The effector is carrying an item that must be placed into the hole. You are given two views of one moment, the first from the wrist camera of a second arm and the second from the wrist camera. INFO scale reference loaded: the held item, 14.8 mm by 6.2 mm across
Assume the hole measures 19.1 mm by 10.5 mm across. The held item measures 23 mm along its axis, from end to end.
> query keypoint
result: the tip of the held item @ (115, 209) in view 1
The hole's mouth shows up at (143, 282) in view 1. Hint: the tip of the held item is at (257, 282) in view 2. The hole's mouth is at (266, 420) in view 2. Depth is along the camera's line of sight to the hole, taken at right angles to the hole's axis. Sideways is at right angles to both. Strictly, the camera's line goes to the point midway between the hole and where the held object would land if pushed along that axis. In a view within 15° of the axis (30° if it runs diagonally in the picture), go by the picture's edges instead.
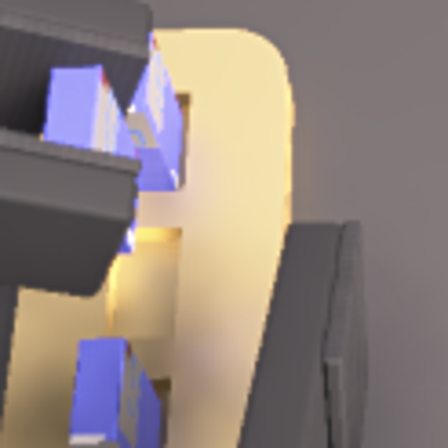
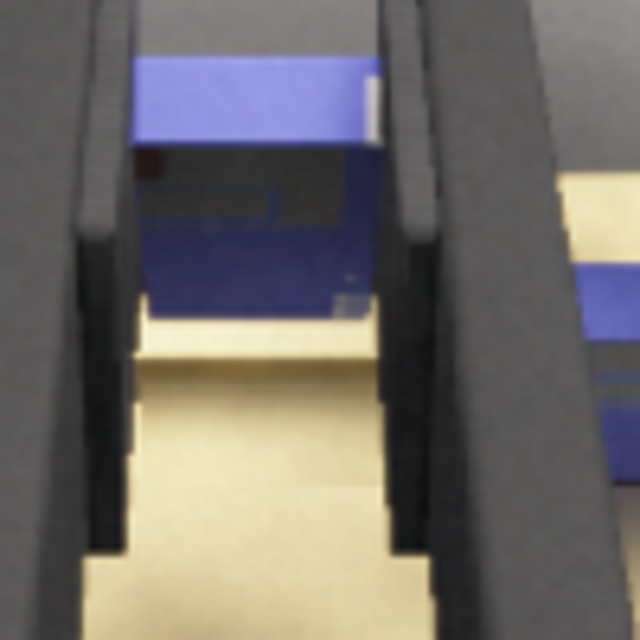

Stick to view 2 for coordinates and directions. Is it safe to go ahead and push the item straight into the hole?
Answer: Yes. It's lined up and straight, so slide it straight in.

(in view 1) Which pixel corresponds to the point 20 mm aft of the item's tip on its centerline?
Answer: (77, 129)

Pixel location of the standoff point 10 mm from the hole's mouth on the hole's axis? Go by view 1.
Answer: (128, 250)

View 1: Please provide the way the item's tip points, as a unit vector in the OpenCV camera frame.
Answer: [0.01, 0.46, 0.89]

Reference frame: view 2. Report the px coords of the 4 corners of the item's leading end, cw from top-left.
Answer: (148, 241), (366, 241), (369, 323), (146, 323)

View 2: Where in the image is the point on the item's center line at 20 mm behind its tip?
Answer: (257, 128)

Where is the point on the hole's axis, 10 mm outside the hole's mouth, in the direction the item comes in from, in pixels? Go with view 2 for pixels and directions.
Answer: (267, 360)

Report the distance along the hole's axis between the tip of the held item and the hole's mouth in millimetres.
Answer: 20.7 mm

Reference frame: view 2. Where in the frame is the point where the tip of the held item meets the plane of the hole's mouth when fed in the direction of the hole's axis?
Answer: (257, 413)

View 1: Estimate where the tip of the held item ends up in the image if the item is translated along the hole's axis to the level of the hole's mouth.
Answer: (147, 278)
